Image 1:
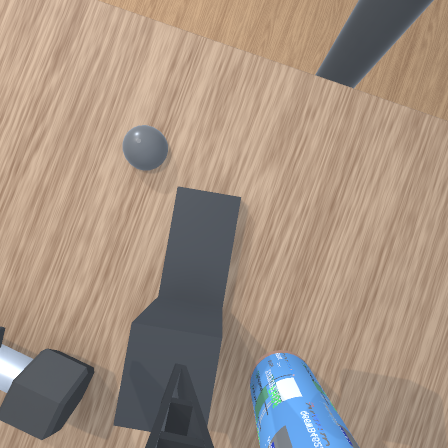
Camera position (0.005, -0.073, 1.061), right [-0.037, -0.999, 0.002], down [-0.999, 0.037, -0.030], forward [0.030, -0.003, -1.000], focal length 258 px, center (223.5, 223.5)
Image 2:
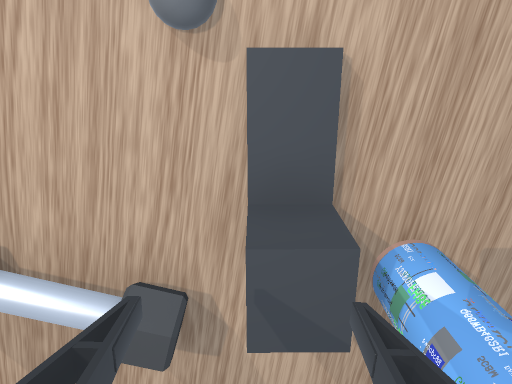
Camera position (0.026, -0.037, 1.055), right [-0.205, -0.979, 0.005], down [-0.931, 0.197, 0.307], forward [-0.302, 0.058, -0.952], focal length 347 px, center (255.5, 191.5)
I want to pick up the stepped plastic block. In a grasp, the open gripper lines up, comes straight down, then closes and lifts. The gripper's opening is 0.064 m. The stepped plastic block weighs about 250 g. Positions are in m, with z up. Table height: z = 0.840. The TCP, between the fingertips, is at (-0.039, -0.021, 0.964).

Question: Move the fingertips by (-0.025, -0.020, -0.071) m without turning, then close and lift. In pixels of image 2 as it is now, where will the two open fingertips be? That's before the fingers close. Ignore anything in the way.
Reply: (235, 255) and (357, 258)

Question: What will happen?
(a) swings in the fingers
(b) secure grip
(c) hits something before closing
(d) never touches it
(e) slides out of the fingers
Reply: b
